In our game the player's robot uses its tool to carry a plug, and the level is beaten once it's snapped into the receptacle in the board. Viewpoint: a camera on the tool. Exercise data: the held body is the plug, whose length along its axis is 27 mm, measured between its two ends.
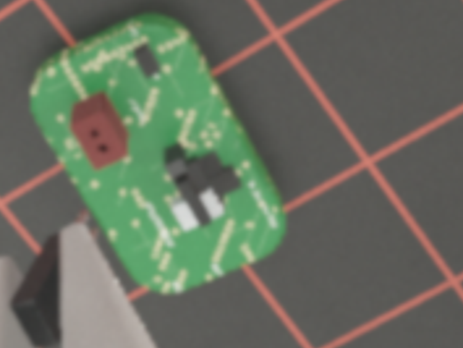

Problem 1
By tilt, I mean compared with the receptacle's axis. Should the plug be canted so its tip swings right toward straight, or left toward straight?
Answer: Left
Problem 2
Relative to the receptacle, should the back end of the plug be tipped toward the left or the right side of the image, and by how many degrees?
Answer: Toward the right side, 15 degrees
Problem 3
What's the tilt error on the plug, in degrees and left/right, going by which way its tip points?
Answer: 15° right
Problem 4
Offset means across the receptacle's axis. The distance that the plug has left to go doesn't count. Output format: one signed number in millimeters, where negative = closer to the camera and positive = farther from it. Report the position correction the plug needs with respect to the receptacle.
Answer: 9
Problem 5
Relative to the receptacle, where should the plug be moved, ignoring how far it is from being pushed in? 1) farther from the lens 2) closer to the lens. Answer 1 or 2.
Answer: 1
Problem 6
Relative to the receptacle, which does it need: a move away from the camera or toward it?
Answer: away
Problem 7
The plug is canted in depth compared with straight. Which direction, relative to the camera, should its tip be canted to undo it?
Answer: Away from the camera
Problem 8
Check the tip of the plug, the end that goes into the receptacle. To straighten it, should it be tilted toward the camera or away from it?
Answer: Away from it
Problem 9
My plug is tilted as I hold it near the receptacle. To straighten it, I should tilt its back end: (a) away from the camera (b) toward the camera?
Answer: b
